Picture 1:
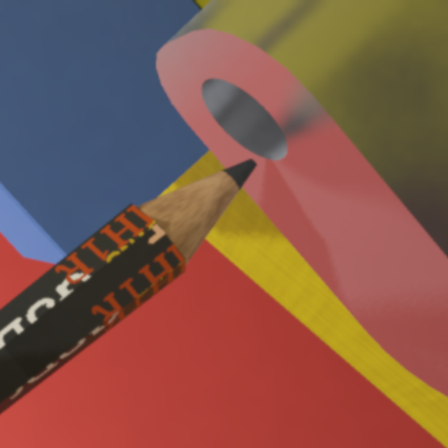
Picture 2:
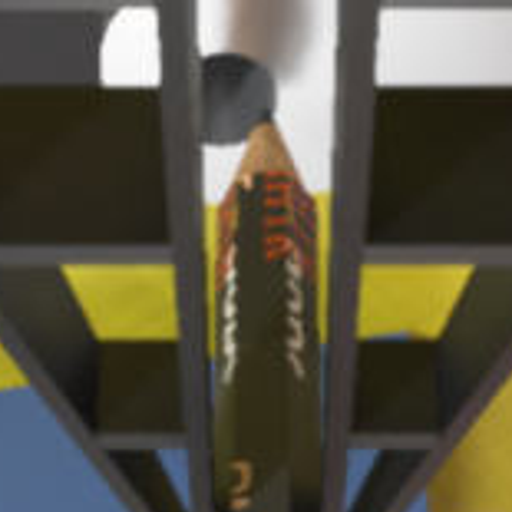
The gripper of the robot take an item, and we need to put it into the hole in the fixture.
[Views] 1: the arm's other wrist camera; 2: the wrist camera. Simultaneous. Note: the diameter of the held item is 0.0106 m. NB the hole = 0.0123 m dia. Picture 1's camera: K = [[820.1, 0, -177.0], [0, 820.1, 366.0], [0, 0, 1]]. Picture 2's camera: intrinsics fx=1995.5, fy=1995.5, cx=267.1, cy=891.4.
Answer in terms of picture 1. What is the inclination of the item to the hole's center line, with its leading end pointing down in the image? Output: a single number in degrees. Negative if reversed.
4

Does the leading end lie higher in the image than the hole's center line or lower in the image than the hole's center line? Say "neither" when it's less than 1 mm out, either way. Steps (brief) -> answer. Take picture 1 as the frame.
Leading end at (253, 162), hole at (243, 119)
Gap along the axis ≈ 1.8 mm
Pushed straight in, it lands at (265, 151)
Its miss has a component of 38.7 px down in the image
Scale that way ≈ 8.93 px/mm
Offset = 38.7 / 8.93 = 4.3 mm
Answer: Lower

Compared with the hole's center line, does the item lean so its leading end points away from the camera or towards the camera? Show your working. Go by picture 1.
If it were straight, the item would be seen about 70° from end-on
It's seen about 73° from end-on
Its tail end leans 73 - 70 = 3° away from the camera, so its leading end points towards the camera
Answer: Towards

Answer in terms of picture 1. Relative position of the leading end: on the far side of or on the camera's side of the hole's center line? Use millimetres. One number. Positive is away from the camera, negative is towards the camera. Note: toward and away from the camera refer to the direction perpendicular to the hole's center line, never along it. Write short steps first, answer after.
Picture 1: leading end at (253, 162), hole at (243, 119)
Picture 2: leading end at (266, 112), hole at (221, 101)
Let g be the gap along the axis, d the offset away from picture 1's camera, and s the offset downward in picture 1
s ≈ 4.3 mm
In picture 1 it looks 2.3 mm out along the axis: 0.93 g + 0.35 d - 0.01 s = 2.3
In picture 2 it looks 1.3 mm out along the axis: 0.63 g + 0.72 d - 0.28 s = 1.3
Solving: g = 1.8 mm, d = 1.9 mm
Answer: 1.9
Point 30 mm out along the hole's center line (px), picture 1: (40, 303)
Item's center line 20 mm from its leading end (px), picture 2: (266, 257)
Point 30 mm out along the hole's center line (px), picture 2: (230, 305)
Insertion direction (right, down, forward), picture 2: [-0.04, -0.87, 0.49]
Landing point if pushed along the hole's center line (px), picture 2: (266, 101)

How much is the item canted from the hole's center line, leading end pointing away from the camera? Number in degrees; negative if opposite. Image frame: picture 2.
-4

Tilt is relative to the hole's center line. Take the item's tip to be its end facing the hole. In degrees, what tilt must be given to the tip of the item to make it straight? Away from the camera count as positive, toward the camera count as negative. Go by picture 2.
+4°
